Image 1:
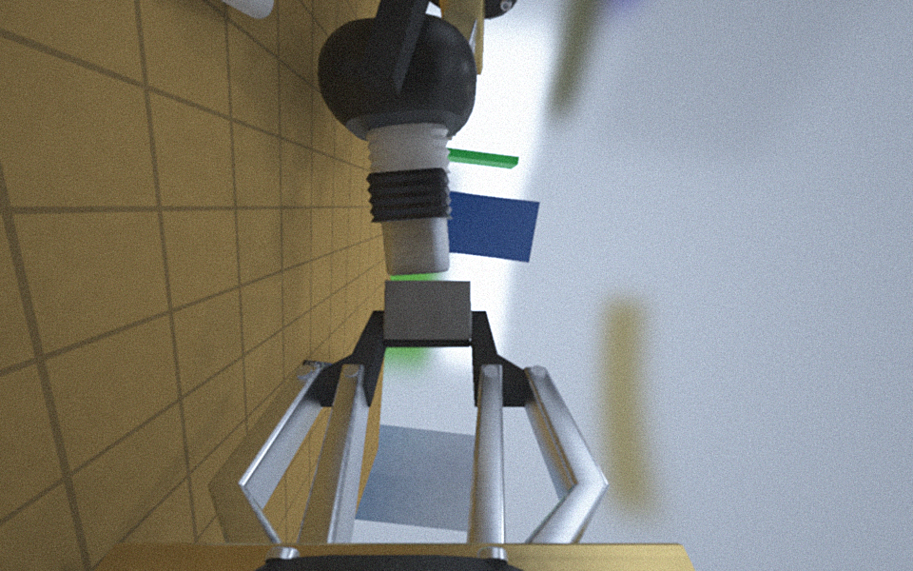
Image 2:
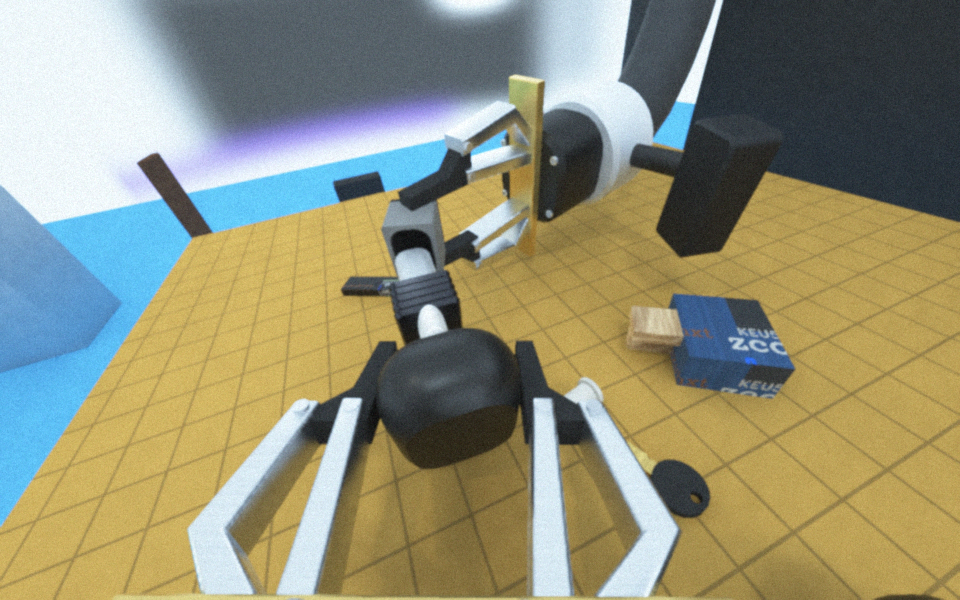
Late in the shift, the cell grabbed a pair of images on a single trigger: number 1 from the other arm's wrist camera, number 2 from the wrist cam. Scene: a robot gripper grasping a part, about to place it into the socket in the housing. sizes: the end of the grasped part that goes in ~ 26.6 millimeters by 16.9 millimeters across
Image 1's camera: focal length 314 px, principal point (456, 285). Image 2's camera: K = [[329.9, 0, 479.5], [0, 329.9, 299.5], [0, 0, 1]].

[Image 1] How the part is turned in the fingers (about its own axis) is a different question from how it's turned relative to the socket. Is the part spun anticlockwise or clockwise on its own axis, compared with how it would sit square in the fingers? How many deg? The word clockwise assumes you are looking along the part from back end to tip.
0.7° anticlockwise
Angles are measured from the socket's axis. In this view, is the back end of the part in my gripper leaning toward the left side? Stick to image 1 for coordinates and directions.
Yes
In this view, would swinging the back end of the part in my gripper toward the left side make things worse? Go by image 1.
Yes
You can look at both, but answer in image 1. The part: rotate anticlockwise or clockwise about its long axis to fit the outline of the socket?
anticlockwise
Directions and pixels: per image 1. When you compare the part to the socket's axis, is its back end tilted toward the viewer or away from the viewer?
toward
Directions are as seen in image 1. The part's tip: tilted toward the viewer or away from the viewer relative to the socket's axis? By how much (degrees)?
16.0° away
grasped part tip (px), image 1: (419, 271)
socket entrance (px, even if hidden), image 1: (430, 283)
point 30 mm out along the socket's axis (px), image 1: (430, 216)
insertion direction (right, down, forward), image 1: [0.00, 0.99, -0.12]
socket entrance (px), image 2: (414, 254)
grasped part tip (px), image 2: (415, 268)
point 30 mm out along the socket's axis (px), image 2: (406, 297)
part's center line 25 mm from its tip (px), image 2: (425, 305)
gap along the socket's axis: 5 mm
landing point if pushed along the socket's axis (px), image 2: (416, 262)
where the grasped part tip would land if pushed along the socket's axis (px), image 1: (419, 284)
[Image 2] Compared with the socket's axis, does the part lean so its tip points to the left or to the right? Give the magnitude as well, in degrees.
16.8° left
